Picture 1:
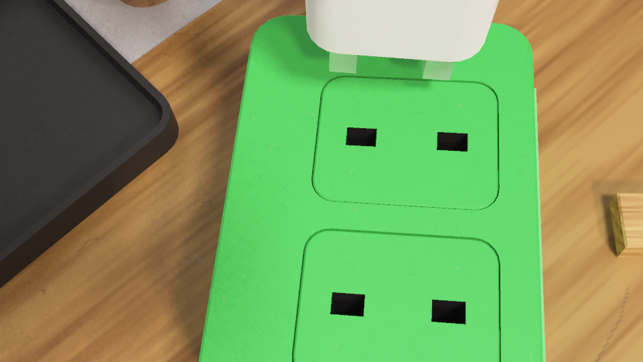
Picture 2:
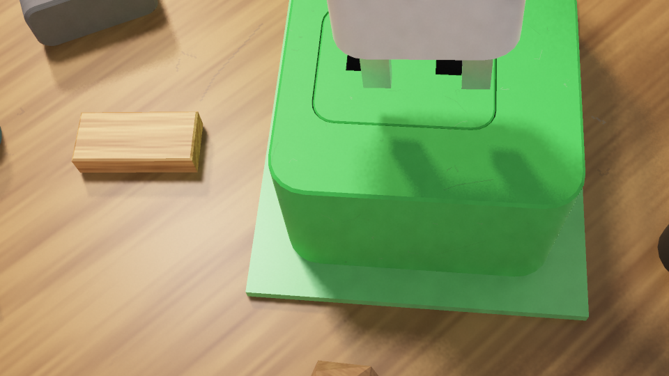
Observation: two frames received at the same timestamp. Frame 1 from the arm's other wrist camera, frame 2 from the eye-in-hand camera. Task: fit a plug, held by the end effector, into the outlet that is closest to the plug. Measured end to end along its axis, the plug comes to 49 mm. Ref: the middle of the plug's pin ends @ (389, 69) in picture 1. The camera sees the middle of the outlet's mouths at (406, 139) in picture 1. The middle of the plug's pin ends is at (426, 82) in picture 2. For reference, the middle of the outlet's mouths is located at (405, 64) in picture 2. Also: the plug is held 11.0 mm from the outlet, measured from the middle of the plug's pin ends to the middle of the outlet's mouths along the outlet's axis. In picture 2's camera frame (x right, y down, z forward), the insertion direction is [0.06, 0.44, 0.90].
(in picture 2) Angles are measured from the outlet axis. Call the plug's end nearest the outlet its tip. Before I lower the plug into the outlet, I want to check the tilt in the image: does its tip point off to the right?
Yes
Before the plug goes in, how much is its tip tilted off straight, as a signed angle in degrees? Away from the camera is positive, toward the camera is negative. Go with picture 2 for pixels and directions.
-3°
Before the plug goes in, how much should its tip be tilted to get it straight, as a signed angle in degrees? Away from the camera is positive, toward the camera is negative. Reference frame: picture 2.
+3°
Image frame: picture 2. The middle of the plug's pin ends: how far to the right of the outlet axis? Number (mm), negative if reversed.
5.1
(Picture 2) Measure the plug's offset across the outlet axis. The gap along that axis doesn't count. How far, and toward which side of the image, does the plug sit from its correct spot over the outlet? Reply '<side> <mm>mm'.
right 5.1mm
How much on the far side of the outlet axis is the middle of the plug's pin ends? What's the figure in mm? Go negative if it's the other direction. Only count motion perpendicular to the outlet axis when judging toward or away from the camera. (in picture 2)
-12.5
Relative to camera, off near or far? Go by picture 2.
Near
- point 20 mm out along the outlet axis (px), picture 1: (410, 94)
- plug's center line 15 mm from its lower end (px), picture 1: (394, 34)
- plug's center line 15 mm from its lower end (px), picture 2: (425, 39)
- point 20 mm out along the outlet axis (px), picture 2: (407, 12)
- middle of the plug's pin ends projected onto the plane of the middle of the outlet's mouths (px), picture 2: (424, 108)
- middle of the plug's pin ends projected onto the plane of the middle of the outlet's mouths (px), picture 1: (388, 94)
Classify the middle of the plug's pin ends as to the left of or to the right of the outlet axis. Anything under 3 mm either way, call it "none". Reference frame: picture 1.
left
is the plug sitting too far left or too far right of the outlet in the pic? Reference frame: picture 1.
too far left
